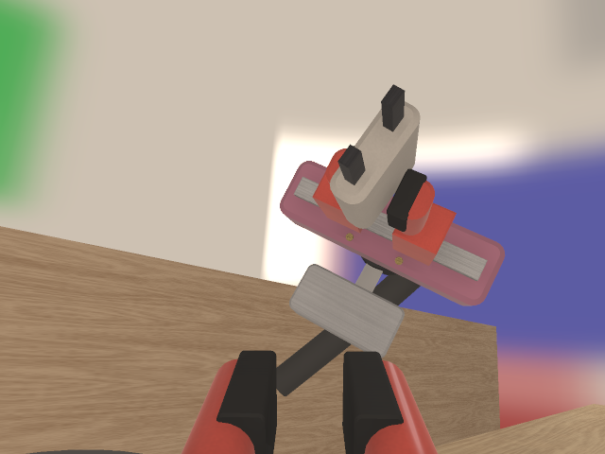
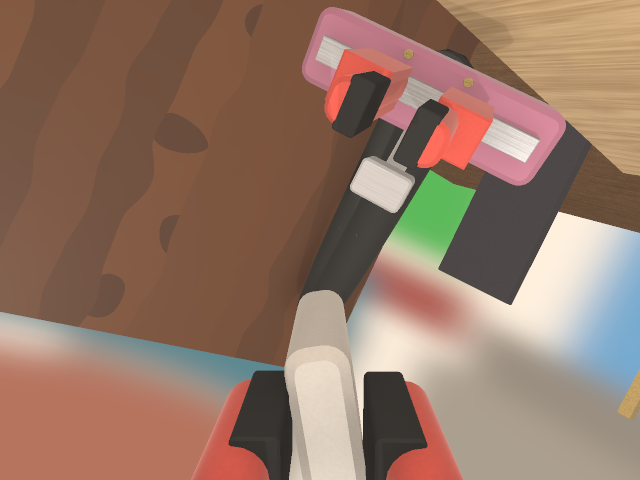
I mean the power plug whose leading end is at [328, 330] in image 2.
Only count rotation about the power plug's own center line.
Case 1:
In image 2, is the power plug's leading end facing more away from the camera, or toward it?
Away
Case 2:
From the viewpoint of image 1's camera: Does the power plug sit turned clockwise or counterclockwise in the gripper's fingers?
Clockwise
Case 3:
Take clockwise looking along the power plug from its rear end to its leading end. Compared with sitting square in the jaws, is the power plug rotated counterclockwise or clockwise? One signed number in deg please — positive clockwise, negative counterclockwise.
-9
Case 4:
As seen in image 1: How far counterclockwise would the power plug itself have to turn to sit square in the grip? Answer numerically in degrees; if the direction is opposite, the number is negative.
9
